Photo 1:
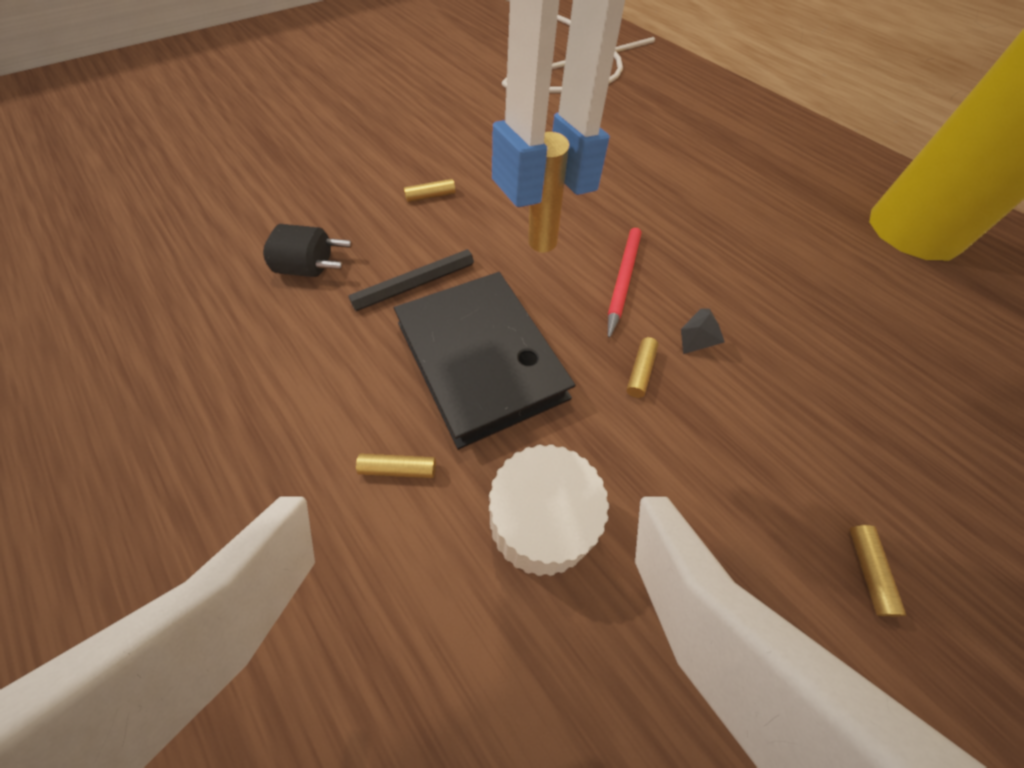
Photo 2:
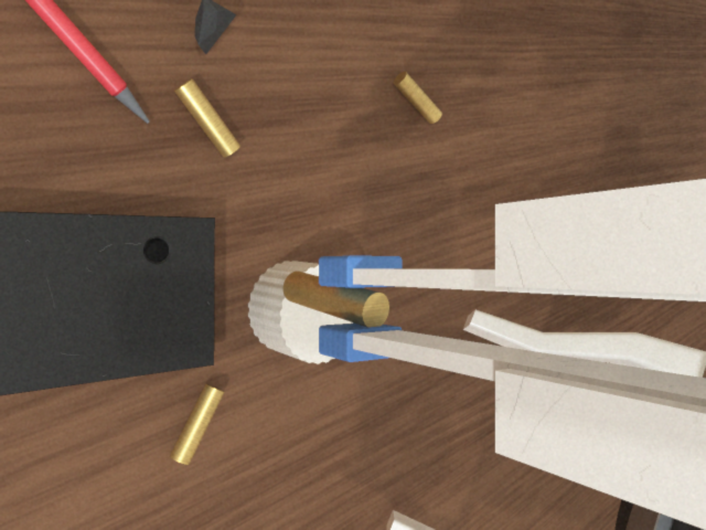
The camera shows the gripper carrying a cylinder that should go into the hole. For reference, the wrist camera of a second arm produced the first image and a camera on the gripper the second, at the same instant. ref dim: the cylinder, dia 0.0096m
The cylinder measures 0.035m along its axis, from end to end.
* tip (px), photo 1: [542, 241]
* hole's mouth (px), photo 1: [527, 357]
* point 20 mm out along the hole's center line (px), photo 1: [530, 333]
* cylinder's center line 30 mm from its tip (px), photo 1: [549, 160]
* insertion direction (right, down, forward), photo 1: [-0.03, 0.52, 0.85]
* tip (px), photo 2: [296, 286]
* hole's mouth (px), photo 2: [157, 250]
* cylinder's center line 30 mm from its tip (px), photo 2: [363, 307]
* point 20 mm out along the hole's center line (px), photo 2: [175, 252]
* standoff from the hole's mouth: 0.0871 m
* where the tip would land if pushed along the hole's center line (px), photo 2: [186, 267]
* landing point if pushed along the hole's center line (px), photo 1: [526, 380]
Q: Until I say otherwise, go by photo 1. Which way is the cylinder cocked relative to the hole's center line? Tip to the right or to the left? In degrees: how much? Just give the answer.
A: right, 2°
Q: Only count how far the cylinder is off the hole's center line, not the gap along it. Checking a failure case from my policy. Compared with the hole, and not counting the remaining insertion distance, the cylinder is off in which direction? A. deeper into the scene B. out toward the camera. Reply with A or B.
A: B
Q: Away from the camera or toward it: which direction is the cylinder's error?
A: Toward the camera.
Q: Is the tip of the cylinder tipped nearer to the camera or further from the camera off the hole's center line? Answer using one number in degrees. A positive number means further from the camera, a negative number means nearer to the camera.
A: 6
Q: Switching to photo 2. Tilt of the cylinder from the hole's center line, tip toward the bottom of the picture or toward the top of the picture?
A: up
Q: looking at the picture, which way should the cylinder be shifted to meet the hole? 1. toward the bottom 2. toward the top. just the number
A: 2
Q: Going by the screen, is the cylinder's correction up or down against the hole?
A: The correction is up on the screen.
